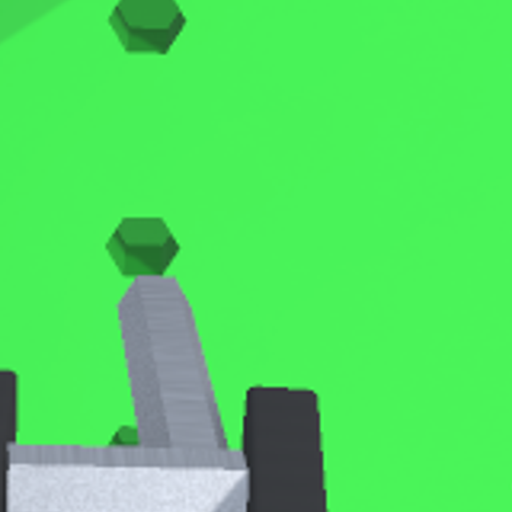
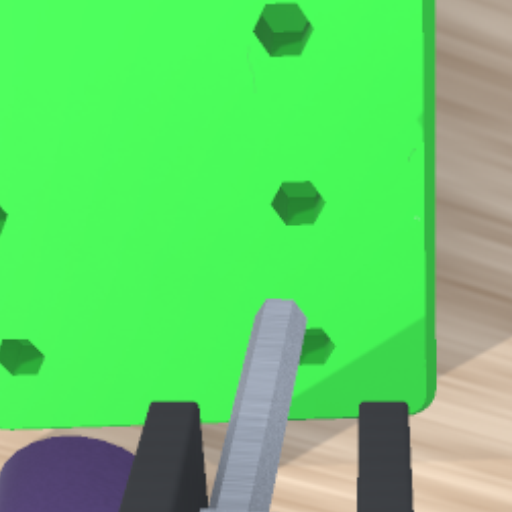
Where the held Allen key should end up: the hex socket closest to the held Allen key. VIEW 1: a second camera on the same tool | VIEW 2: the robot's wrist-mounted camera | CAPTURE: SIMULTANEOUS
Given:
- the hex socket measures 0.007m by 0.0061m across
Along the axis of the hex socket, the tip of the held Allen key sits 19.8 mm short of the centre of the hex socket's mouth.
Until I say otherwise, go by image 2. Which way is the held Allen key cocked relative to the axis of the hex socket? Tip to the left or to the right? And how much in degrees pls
5.0 deg right

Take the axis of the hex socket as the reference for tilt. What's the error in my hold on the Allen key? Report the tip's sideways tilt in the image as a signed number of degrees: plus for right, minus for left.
5.0°

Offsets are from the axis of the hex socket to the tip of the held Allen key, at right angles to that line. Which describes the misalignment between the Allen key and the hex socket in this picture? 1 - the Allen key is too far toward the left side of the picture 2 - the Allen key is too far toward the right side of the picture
1

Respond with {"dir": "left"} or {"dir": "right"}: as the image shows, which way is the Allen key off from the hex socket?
{"dir": "left"}

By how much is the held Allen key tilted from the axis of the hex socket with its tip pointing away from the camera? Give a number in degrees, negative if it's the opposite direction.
-5.8

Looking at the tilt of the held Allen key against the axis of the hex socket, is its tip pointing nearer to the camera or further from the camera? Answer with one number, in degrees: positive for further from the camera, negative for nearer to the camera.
-5.8

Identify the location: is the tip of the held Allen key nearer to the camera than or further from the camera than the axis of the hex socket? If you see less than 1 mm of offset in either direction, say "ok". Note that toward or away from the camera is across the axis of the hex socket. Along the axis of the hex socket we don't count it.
further

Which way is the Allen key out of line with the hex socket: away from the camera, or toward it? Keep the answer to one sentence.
It is out of line away from the camera.
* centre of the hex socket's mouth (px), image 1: (142, 247)
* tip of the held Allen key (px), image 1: (153, 304)
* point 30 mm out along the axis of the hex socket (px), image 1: (130, 403)
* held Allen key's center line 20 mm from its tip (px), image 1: (174, 402)
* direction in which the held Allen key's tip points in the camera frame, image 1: [-0.03, -0.30, 0.95]
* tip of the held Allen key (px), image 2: (281, 315)
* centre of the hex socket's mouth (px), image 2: (298, 203)
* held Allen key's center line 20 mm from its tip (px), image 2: (255, 433)
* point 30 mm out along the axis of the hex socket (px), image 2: (288, 338)
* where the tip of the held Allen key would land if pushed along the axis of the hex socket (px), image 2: (288, 230)
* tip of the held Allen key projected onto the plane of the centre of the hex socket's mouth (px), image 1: (159, 211)
